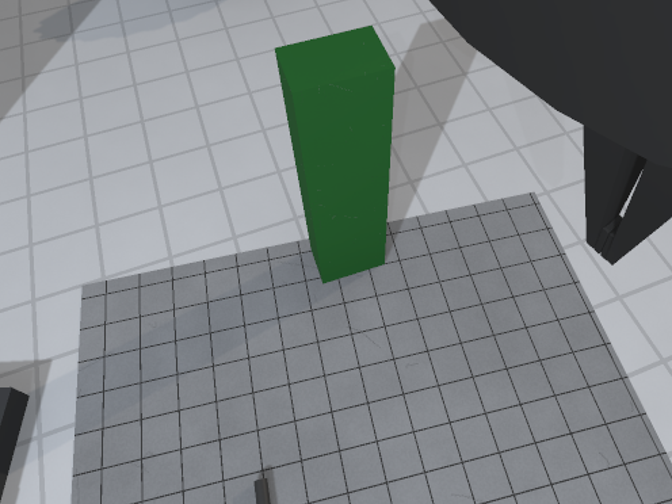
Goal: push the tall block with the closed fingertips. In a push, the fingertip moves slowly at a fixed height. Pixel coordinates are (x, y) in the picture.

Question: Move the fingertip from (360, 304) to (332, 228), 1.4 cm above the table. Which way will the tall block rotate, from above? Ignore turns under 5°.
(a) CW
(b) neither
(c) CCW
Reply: a
